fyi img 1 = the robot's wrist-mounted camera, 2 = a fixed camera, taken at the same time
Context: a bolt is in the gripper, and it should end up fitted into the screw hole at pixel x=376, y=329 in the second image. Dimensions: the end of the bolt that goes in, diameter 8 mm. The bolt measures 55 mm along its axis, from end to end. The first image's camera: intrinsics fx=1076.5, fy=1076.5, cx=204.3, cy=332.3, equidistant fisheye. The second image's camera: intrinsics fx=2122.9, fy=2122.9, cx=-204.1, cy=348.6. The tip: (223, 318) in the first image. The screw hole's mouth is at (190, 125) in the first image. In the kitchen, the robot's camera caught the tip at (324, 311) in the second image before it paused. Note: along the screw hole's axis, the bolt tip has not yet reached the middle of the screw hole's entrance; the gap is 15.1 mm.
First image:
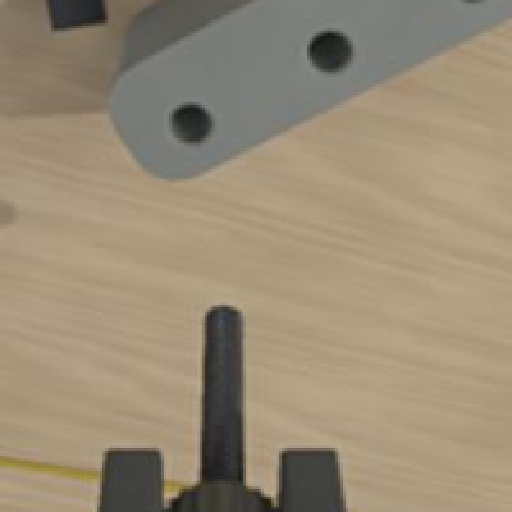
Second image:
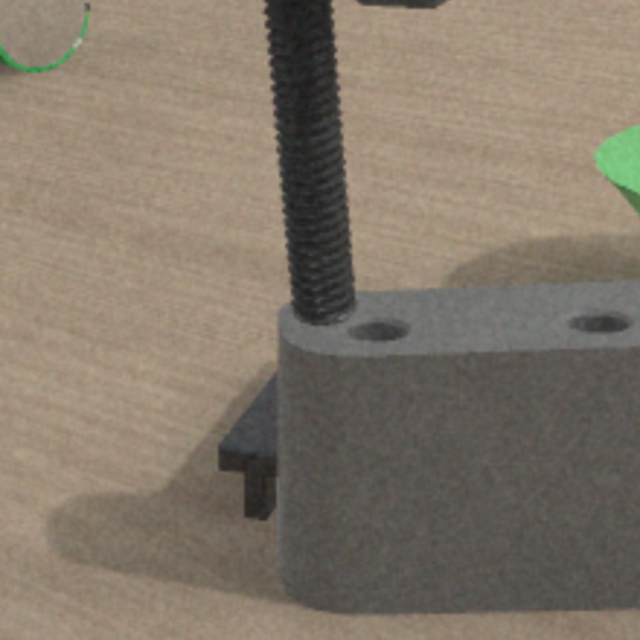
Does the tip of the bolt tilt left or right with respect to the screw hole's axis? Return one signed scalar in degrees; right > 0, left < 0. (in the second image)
5
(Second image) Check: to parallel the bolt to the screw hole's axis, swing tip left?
Yes
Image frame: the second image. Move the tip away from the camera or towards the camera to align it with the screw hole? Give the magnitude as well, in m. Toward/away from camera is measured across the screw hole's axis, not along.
0.034 m away
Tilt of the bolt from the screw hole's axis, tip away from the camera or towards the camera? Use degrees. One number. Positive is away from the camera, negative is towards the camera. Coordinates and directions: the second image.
8
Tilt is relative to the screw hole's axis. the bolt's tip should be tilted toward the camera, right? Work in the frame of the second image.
yes
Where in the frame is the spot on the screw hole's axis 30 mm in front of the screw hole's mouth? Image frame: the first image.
(188, 194)
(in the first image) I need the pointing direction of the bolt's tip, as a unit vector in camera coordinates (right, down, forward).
[0.02, -0.68, 0.73]
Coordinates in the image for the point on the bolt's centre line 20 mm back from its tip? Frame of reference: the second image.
(311, 165)
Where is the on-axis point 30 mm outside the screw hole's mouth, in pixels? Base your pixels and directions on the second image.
(380, 121)
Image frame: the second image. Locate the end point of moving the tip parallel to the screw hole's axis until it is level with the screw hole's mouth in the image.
(323, 423)
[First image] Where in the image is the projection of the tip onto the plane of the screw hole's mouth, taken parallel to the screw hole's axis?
(222, 279)
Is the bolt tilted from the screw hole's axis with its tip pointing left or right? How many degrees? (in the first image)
1° right
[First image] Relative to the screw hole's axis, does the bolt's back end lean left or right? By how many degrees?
1° left
